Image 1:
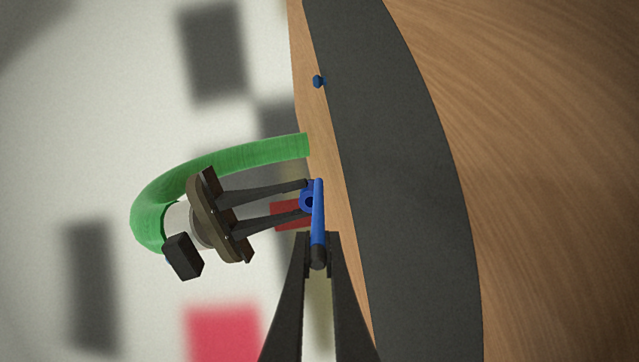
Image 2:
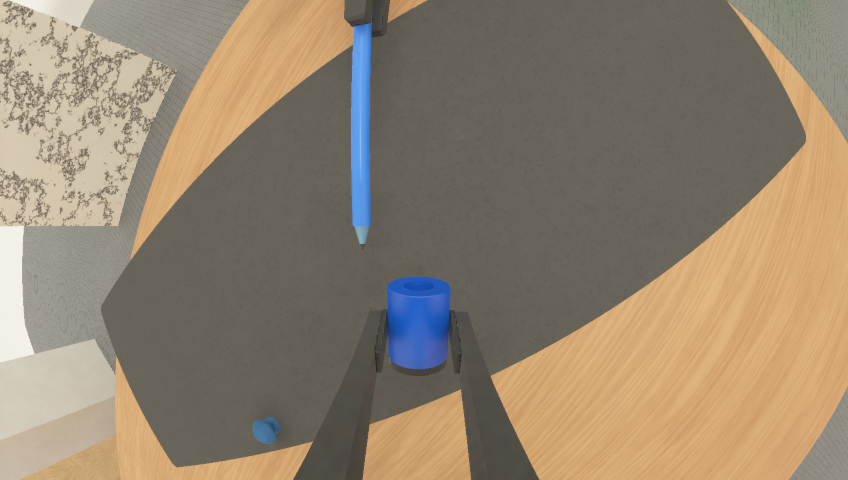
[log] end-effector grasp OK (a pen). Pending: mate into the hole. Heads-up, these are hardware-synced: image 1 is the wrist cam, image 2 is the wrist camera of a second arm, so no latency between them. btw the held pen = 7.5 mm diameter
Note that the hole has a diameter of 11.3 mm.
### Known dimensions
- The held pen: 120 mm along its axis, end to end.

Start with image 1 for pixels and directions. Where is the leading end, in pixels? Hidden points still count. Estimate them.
(318, 178)
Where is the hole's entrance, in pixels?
(310, 202)
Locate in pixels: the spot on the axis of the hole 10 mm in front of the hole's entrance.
(310, 206)
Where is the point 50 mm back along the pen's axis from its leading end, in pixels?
(318, 200)
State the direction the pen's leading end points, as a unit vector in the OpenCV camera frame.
[0.01, -0.32, 0.95]
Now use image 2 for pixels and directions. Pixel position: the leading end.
(362, 249)
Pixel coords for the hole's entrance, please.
(418, 285)
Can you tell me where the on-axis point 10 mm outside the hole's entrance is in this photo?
(419, 259)
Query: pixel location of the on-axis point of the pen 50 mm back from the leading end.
(360, 128)
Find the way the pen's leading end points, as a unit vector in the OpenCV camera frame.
[0.00, 0.98, 0.19]
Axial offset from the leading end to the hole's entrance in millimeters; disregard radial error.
9.9 mm
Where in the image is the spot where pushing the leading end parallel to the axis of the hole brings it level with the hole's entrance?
(363, 272)
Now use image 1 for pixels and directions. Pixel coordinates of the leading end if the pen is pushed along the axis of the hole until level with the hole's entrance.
(318, 174)
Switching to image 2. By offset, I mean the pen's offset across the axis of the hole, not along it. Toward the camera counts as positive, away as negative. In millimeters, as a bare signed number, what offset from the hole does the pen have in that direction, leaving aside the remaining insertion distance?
-17.8
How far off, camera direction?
17.8 mm too far from the camera.
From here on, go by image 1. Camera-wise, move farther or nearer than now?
Farther
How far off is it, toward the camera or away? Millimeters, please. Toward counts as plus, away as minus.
+27.5 mm
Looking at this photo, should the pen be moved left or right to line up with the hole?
It should be moved left.
